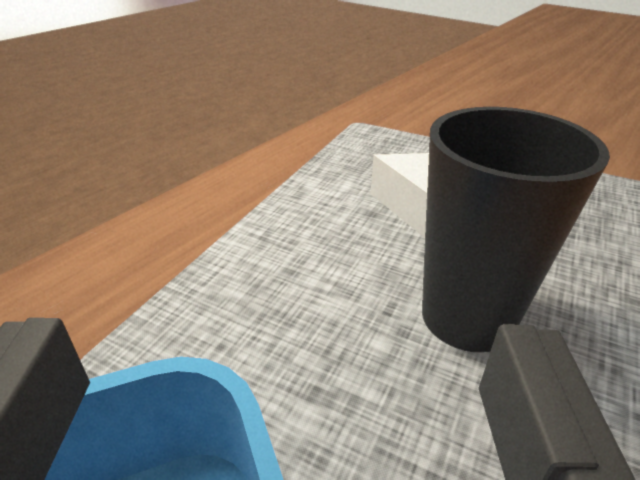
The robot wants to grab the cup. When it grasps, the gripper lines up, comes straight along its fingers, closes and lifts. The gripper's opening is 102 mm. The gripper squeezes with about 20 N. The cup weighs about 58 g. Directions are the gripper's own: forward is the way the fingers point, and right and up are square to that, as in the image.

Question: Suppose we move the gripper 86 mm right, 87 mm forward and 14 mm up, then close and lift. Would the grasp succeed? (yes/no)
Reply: yes

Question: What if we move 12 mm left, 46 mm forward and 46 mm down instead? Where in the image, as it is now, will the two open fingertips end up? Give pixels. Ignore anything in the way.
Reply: (131, 337) and (397, 341)

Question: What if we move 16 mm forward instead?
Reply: (102, 306) and (472, 312)
